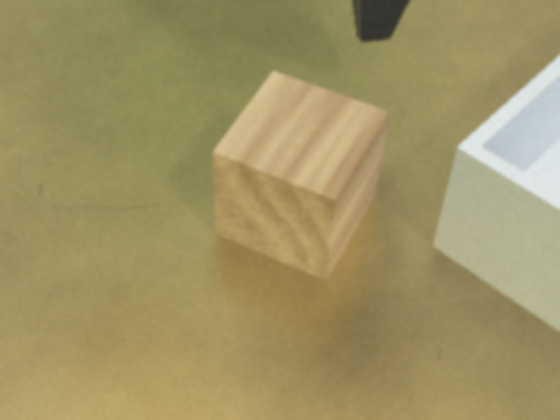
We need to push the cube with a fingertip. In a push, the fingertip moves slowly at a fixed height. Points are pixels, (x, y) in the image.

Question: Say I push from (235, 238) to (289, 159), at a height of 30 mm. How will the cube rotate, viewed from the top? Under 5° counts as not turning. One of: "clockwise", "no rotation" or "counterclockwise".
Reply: no rotation
